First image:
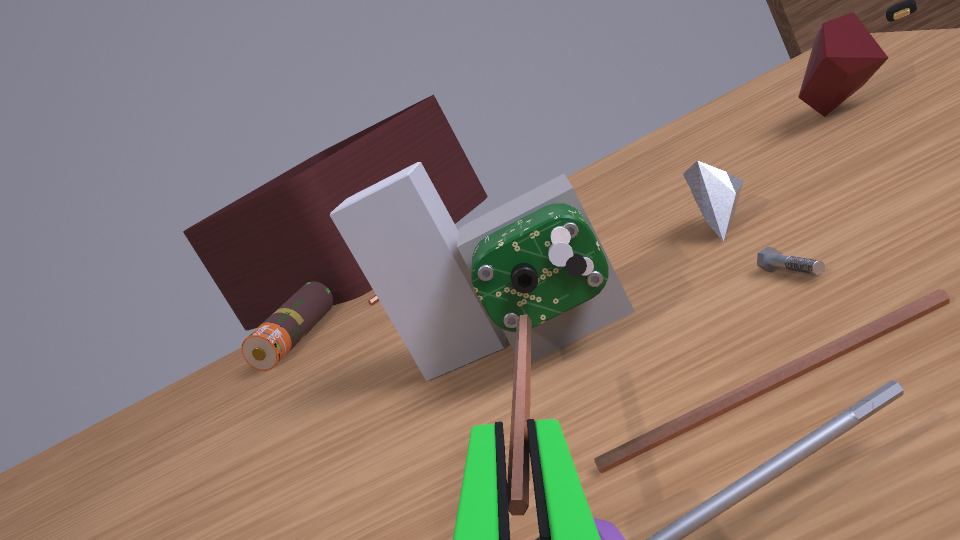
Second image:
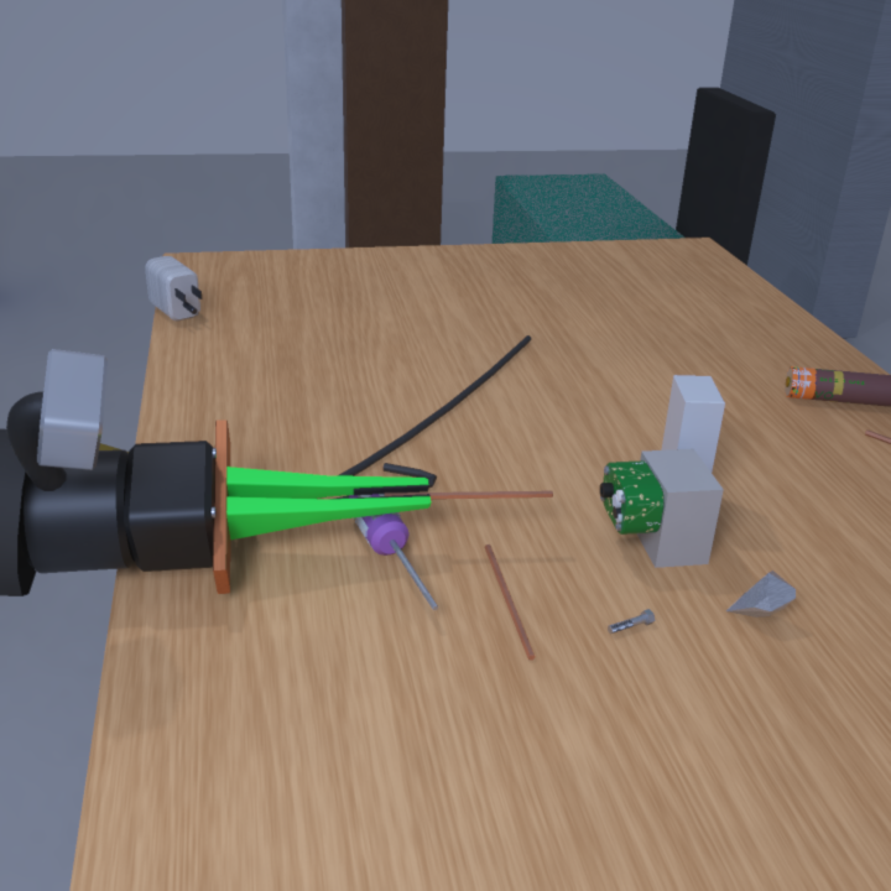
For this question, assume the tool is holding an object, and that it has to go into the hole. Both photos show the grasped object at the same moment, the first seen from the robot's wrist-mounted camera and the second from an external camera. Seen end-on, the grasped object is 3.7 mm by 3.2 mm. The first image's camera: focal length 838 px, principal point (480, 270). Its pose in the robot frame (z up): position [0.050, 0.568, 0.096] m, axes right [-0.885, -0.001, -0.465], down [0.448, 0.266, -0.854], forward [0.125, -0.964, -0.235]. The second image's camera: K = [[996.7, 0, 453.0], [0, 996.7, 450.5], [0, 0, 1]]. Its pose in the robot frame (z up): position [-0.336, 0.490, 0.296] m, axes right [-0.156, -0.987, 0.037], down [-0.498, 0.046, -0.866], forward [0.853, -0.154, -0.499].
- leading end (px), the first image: (524, 320)
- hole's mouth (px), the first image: (524, 280)
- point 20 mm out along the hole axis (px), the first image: (528, 302)
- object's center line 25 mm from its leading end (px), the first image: (522, 359)
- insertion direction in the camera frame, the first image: [0.00, -0.27, 0.96]
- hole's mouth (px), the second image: (601, 490)
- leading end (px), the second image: (552, 494)
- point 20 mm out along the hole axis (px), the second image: (562, 492)
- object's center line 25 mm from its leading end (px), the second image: (503, 494)
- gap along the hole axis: 24.3 mm
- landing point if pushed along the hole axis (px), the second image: (599, 491)
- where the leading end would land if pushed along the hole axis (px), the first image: (519, 292)
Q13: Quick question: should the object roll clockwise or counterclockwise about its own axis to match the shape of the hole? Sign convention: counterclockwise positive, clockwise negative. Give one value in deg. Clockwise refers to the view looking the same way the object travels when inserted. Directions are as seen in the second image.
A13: +22.4
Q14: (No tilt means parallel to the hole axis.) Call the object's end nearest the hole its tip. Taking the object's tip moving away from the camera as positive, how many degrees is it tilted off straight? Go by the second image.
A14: -3.3°
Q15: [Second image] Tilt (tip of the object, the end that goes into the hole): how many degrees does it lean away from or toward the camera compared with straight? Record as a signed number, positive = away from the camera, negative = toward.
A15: -3.3°
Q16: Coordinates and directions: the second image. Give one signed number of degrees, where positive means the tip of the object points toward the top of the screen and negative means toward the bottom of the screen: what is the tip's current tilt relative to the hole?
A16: -2.2
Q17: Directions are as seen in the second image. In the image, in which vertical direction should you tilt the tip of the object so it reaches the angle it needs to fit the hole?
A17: Up
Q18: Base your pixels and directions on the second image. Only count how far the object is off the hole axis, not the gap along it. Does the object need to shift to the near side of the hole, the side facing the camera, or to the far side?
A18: near
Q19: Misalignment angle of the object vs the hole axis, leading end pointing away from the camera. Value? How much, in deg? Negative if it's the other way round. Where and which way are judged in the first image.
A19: -1.1
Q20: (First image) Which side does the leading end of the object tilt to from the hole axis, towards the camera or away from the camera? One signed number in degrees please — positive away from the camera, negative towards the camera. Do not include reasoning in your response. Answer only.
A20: -1.1
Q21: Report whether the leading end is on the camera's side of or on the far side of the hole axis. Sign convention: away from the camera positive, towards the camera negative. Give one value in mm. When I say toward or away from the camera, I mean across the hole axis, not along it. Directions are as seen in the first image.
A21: +3.1
